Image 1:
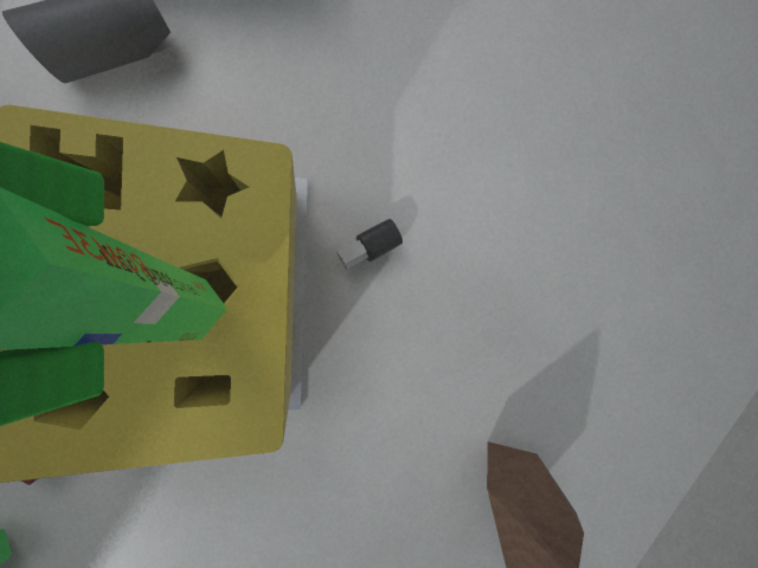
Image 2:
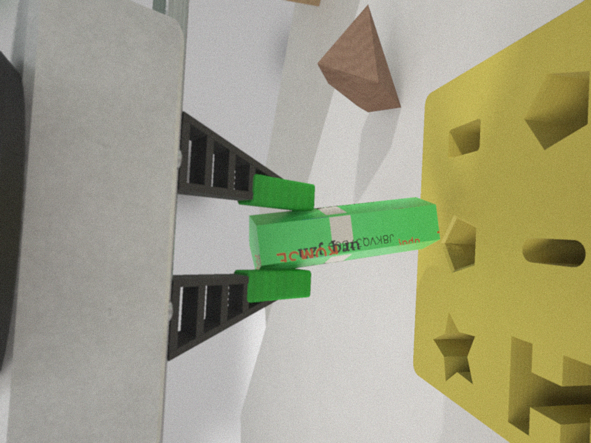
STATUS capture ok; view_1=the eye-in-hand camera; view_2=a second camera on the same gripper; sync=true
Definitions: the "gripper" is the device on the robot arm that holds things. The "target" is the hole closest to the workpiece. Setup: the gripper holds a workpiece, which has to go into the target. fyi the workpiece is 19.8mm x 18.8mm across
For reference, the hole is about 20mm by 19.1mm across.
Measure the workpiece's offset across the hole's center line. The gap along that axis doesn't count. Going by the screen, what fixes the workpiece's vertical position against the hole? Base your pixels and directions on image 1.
Bring it higher

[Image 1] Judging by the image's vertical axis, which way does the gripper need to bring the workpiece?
Up

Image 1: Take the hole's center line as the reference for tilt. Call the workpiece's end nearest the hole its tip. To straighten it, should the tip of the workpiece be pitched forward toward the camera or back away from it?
The tip should be pitched back away from the camera.

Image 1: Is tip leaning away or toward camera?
toward

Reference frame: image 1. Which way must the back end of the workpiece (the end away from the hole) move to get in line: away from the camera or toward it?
Toward it

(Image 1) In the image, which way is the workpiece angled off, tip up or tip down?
Tip down
